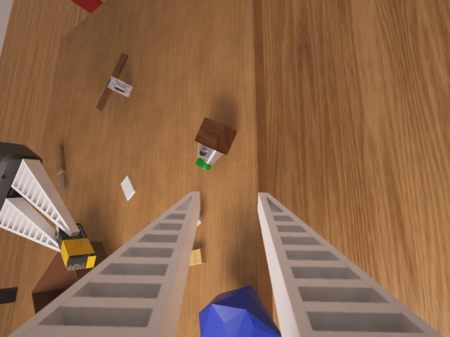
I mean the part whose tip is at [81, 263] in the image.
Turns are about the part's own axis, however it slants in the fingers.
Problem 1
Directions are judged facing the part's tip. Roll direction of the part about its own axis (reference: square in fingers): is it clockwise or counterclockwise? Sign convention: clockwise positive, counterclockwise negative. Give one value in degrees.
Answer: -10
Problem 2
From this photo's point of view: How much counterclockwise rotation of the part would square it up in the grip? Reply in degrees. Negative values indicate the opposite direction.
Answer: -10
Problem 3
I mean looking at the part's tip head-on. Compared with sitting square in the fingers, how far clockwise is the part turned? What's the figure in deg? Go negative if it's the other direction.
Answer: -10
